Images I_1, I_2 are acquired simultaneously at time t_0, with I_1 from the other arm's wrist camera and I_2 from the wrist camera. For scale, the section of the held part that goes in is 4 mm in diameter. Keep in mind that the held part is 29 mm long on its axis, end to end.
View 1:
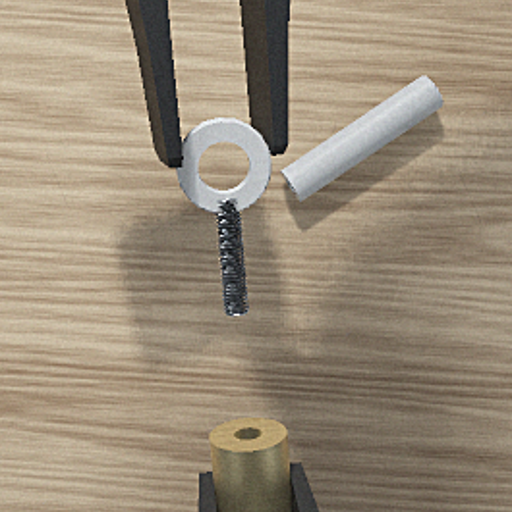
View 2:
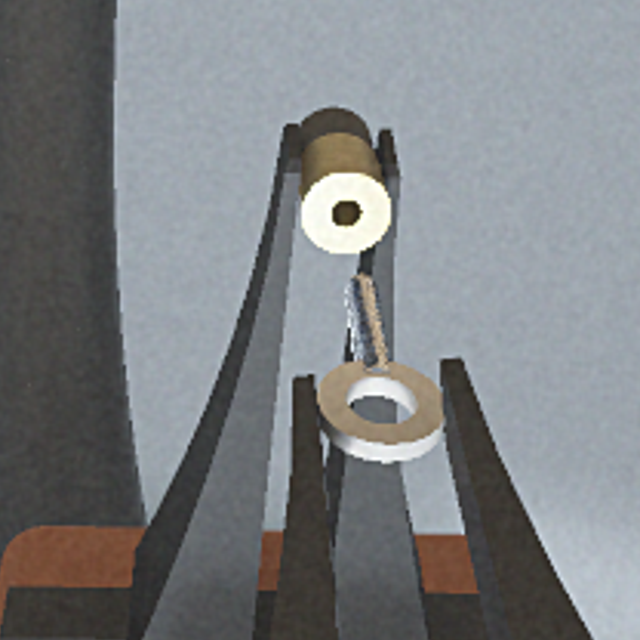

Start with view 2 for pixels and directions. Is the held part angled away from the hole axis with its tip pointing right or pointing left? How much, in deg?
1 degree right
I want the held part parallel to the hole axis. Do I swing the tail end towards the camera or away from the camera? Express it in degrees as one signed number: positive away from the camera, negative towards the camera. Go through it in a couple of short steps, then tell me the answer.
If it were straight, the held part would be seen about 30° from end-on
It's seen about 35° from end-on
Its tail end leans 35 - 30 = 5° away from the camera, so its tip points towards the camera
So: -5
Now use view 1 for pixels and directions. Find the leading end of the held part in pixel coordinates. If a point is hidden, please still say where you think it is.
[236, 312]
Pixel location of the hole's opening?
[248, 433]
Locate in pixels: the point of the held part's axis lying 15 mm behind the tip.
[228, 216]
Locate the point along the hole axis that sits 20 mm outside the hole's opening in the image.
[237, 312]
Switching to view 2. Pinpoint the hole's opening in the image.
[346, 213]
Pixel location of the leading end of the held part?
[360, 286]
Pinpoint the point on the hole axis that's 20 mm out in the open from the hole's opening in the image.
[361, 287]
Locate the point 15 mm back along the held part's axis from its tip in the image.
[373, 364]
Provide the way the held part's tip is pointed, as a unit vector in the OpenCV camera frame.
[-0.07, -0.39, 0.92]
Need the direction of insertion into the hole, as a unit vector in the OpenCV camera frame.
[-0.08, -0.31, 0.95]
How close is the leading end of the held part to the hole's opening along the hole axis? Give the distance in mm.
20.0 mm
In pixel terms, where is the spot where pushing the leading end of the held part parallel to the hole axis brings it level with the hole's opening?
[345, 213]
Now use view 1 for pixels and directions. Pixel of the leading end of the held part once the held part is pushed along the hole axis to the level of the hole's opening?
[247, 433]
